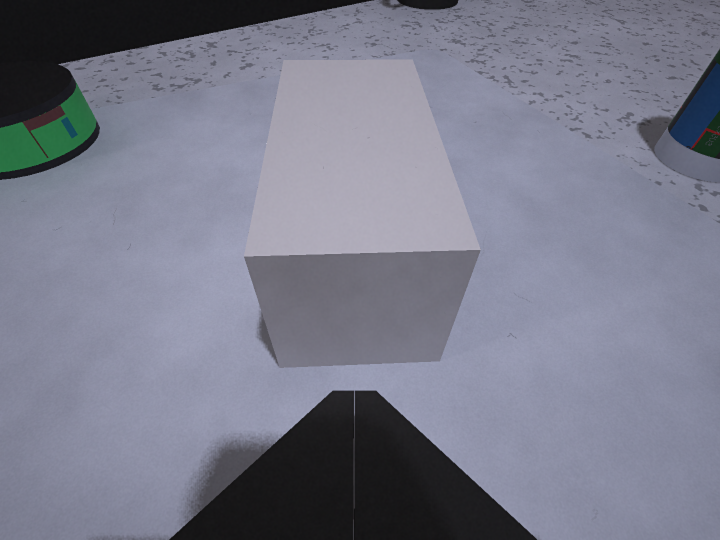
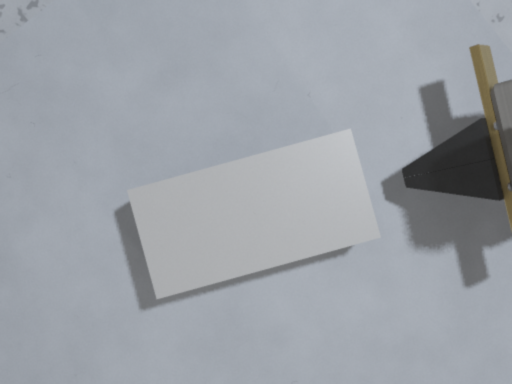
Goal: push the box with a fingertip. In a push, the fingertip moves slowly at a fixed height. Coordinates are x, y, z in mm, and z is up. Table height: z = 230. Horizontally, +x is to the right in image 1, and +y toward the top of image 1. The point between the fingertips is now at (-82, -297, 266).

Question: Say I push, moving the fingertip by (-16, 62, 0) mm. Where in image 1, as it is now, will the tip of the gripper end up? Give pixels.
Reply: (314, 241)

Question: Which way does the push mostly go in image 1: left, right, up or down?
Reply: up

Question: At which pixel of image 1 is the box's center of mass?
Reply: (353, 195)

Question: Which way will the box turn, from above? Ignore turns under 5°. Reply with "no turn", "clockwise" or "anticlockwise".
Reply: clockwise
